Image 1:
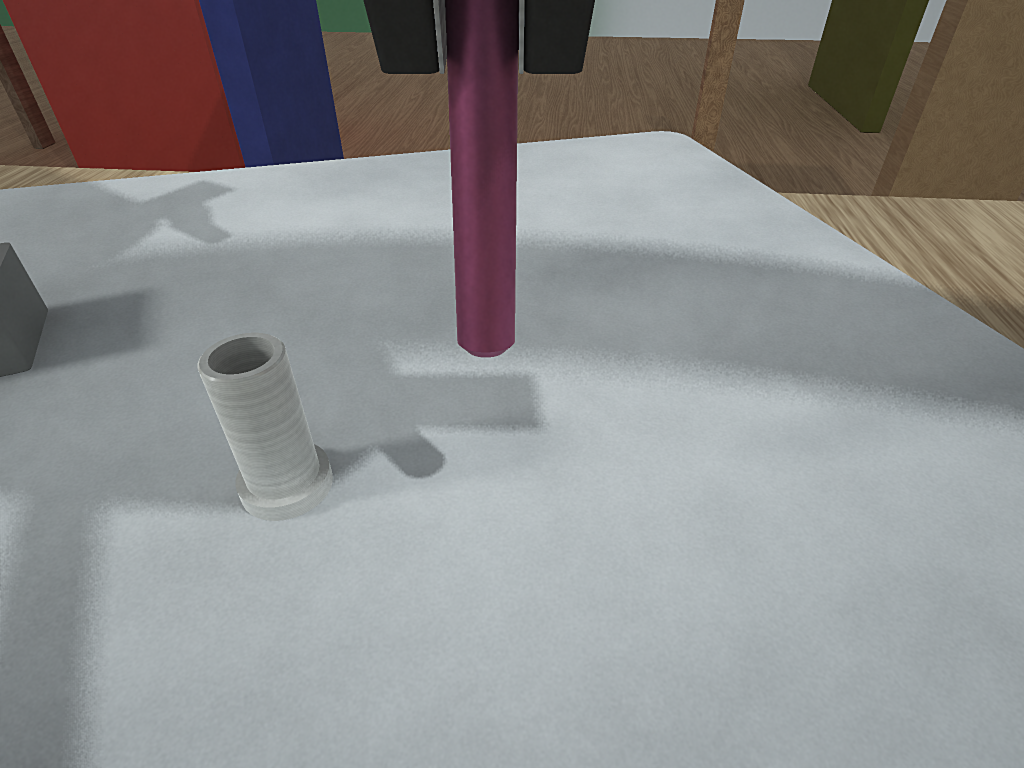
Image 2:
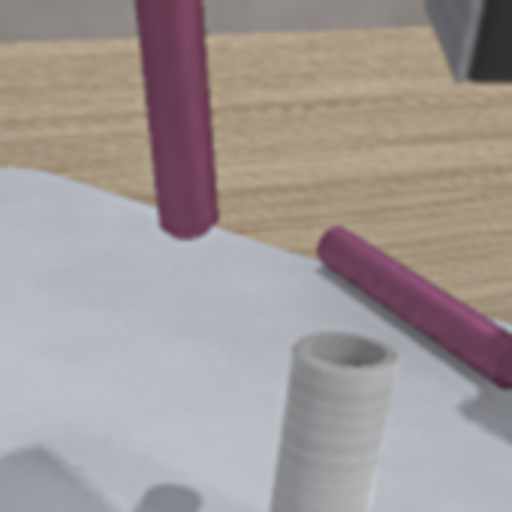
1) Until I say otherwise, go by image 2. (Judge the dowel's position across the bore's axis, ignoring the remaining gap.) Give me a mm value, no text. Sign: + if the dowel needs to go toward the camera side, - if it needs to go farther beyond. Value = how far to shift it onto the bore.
35.6
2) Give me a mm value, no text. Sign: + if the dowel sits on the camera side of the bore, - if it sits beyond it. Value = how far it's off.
-35.6
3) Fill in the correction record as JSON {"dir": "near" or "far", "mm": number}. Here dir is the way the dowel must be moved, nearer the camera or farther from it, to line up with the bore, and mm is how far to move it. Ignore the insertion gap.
{"dir": "near", "mm": 35.6}
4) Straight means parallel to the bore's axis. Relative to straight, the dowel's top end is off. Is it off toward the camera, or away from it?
toward
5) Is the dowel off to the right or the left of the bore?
It's off to the left.
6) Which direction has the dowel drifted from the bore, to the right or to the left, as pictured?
It has drifted to the left.
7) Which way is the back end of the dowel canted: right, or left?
It's canted left.
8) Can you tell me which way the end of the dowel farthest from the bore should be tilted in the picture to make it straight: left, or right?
Right
